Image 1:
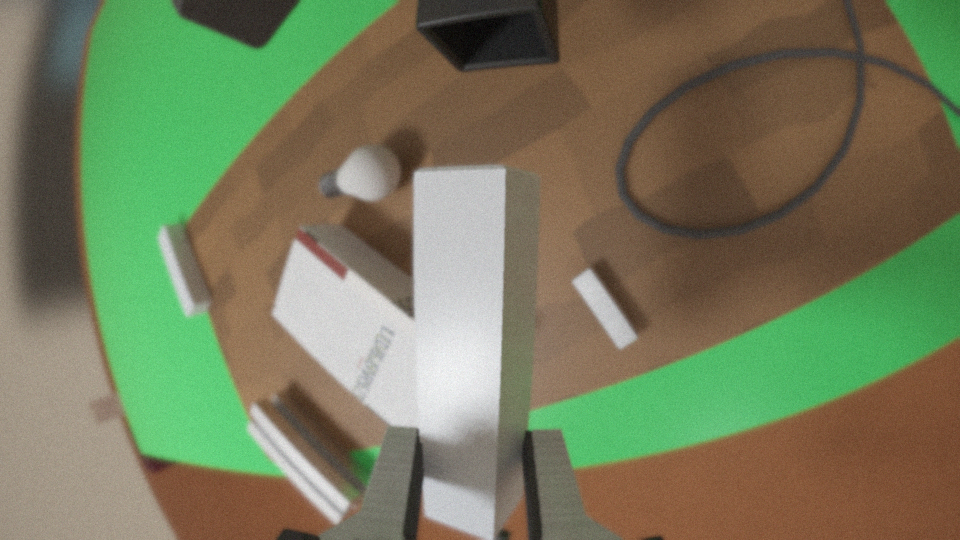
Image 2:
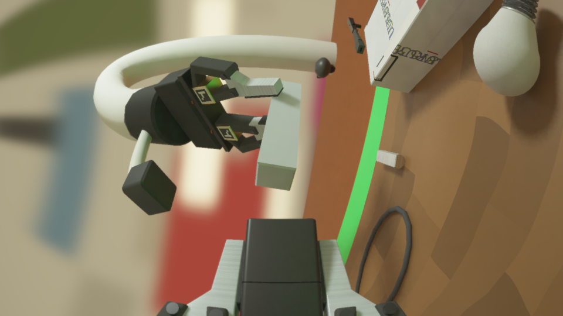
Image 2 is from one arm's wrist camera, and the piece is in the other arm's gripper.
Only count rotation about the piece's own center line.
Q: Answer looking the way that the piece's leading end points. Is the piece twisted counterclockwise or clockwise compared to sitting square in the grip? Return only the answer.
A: counterclockwise
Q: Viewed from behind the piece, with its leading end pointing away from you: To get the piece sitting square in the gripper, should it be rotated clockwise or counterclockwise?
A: clockwise
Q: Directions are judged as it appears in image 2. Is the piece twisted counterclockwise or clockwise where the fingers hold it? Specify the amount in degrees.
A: 27° clockwise
